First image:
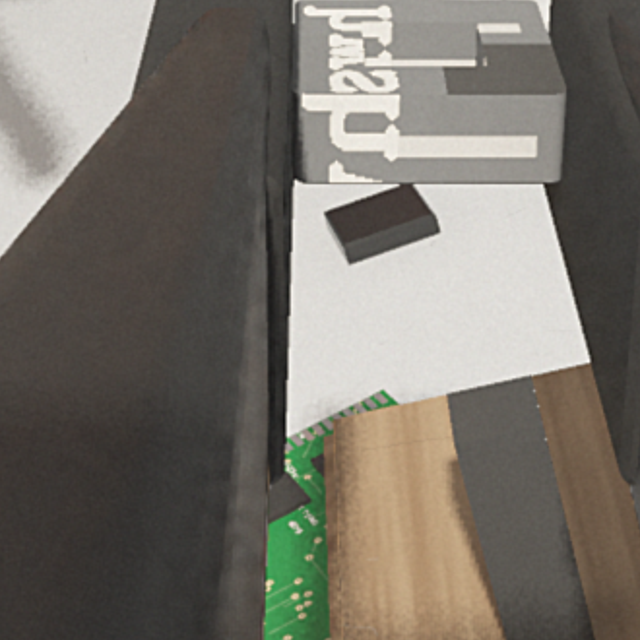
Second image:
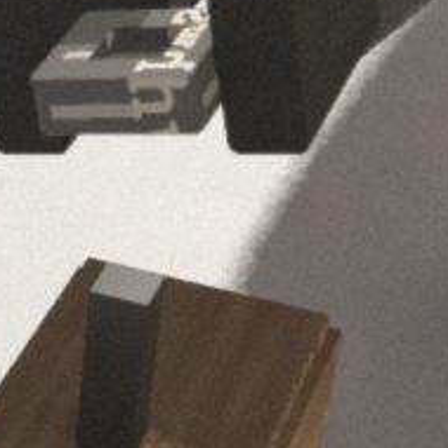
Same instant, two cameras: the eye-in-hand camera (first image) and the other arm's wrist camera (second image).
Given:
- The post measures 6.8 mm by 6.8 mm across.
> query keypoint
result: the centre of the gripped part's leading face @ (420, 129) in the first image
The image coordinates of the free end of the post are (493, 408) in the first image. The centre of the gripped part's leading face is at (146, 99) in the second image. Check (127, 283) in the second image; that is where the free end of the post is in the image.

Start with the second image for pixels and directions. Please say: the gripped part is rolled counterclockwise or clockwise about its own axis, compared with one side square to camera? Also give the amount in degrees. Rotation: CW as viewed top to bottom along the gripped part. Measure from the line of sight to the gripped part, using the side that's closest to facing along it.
22° clockwise

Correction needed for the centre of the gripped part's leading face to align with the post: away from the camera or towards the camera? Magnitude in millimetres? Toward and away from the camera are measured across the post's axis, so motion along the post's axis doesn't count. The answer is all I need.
0.9 mm away

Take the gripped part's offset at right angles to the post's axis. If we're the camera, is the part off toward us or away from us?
toward us

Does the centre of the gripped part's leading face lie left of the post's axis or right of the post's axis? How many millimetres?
0.1 mm left

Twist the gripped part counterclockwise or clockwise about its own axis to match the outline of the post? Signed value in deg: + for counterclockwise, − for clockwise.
1

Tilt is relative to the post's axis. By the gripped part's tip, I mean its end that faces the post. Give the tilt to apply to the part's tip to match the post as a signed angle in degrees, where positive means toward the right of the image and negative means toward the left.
-14°

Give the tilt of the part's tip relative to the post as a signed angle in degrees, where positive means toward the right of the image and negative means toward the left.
+14°

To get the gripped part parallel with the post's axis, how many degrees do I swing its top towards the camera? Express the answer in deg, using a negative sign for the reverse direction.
3

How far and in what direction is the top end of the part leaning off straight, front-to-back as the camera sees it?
3° away from the camera
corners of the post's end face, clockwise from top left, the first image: (446, 393), (530, 374), (542, 425), (453, 444)
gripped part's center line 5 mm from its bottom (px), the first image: (421, 65)
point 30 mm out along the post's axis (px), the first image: (403, 61)
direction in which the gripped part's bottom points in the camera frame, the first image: [0.00, 0.92, 0.40]
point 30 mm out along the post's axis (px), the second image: (153, 46)
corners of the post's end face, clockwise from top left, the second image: (108, 262), (165, 275), (147, 304), (89, 290)
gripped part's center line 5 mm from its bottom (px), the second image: (139, 57)
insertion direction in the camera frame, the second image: [-0.04, 0.84, 0.54]
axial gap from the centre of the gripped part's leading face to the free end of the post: 24.1 mm
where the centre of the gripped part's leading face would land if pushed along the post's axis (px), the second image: (126, 287)
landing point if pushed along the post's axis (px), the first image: (490, 402)
